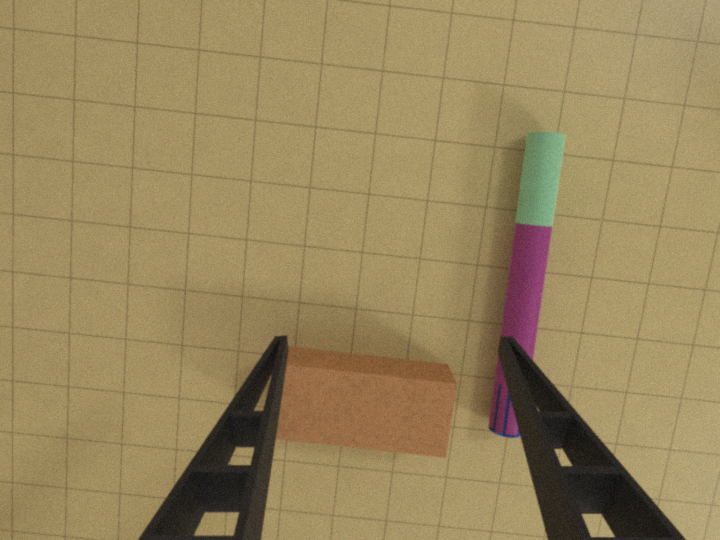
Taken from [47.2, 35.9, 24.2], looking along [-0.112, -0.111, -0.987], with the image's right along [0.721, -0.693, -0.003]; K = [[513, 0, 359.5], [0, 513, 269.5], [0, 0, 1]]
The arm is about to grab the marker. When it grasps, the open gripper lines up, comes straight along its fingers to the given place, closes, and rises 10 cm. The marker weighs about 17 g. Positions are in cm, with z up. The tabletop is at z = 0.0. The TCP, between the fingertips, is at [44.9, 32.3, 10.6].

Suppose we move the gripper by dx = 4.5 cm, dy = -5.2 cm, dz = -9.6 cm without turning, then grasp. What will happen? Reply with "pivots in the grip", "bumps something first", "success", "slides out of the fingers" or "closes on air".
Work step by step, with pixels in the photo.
Open fingertips: [466, 293] and [591, 293]
Their height above the table: 1.0 cm
Way in: clear.
The fingers overlap it by 0.8 cm from their tips.
Width at the pads: 1.5 cm
Once gripped, the pads press on it about 10° from head-on.
Weight: about 17 g
Center of mass: [524, 288]
The pads can hold that.
Answer: success

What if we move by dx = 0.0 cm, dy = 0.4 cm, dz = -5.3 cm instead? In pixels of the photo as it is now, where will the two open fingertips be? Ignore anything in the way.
[300, 293] and [454, 293]

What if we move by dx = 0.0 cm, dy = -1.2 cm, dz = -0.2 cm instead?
[319, 371] and [526, 372]

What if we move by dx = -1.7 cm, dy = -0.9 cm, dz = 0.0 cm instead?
[267, 406] and [474, 406]

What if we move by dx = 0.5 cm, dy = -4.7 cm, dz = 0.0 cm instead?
[418, 447] and [622, 448]
